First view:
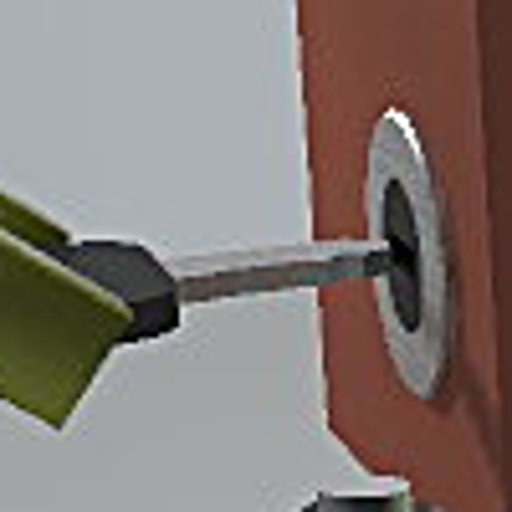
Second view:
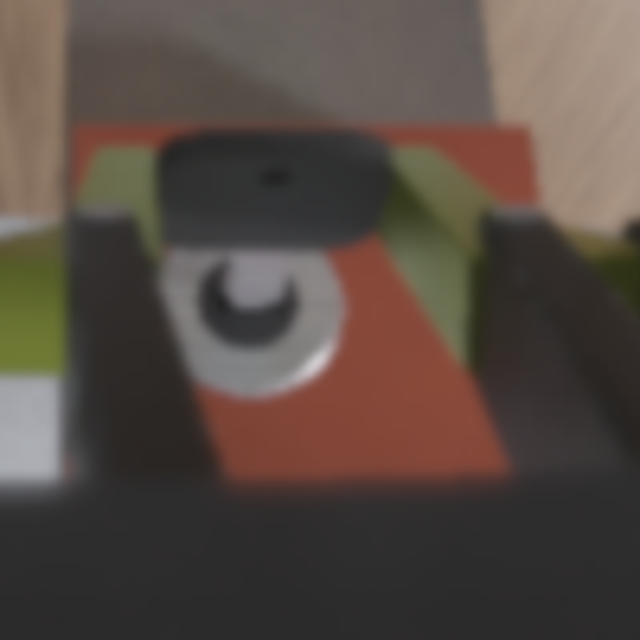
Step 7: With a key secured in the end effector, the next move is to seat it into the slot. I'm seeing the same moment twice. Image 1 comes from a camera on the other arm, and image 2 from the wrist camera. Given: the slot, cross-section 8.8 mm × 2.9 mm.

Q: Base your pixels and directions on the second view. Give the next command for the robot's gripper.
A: It's lined up and straight, so guide it straight in.
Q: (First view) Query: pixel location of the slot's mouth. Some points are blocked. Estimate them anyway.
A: (402, 255)
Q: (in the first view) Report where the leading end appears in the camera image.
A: (389, 256)
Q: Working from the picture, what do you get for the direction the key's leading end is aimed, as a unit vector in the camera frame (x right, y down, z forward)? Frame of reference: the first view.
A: [0.94, -0.13, 0.32]
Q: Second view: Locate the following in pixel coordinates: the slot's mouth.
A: (248, 301)
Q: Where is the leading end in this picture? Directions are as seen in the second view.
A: (248, 298)
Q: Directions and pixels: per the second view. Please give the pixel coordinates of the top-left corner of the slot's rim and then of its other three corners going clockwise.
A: (215, 291), (279, 291), (280, 311), (216, 311)
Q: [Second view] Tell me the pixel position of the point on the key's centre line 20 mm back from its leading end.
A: (260, 241)
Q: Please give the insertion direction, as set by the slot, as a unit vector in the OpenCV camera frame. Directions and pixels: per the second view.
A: [0.00, 0.45, 0.89]
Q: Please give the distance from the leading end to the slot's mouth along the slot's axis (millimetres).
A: 1
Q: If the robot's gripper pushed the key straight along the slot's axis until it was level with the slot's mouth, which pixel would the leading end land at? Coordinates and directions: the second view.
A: (247, 301)
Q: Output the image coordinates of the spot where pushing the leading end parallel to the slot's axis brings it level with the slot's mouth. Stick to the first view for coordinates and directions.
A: (402, 255)
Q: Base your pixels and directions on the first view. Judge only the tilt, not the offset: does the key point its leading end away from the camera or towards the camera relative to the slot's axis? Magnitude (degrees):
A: 0°
